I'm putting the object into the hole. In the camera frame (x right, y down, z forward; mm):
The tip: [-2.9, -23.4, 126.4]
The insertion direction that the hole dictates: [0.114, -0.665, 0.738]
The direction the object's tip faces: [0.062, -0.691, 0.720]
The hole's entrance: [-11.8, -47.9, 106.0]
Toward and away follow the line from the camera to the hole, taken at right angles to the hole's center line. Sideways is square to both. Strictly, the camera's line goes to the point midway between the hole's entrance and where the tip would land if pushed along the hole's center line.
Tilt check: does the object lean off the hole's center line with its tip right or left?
Left
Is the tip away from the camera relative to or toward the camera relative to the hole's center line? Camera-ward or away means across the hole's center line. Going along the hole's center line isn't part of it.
Away
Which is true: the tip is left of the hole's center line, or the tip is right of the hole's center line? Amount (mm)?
Right, 19.9 mm
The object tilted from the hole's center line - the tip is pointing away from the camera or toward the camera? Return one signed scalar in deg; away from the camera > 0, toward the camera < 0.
-1
